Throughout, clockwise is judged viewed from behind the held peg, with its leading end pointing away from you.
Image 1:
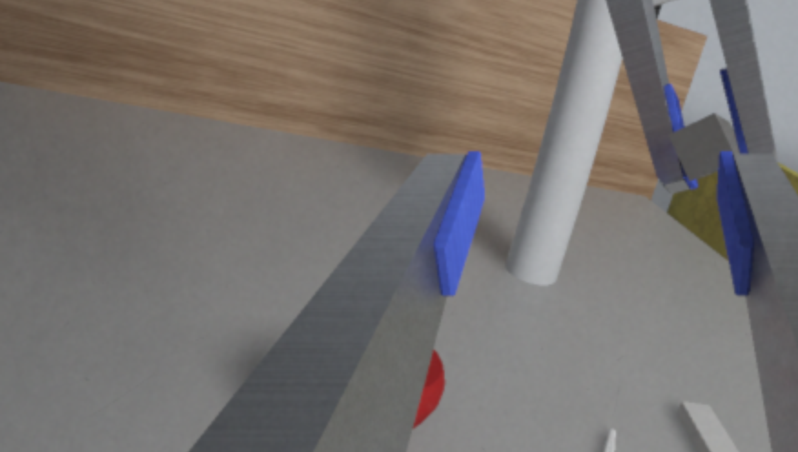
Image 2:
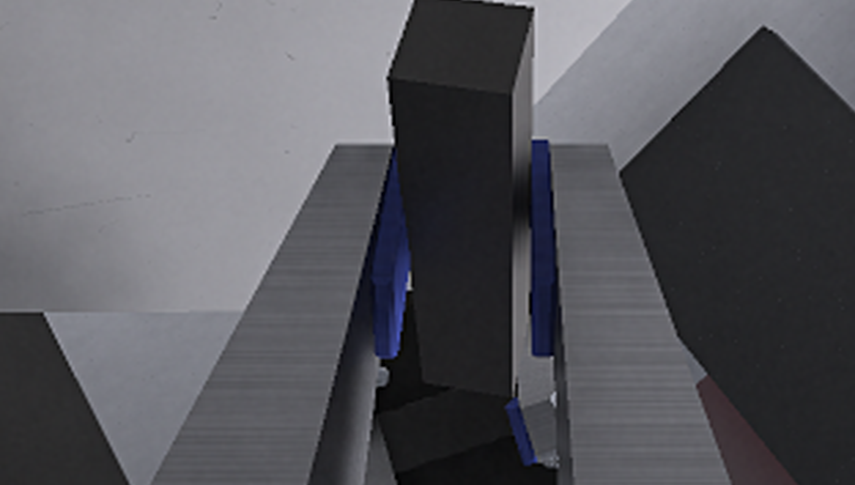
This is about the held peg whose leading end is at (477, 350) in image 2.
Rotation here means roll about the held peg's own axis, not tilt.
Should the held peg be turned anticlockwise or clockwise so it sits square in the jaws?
anticlockwise
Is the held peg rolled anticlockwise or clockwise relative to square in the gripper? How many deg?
clockwise, 10.5°
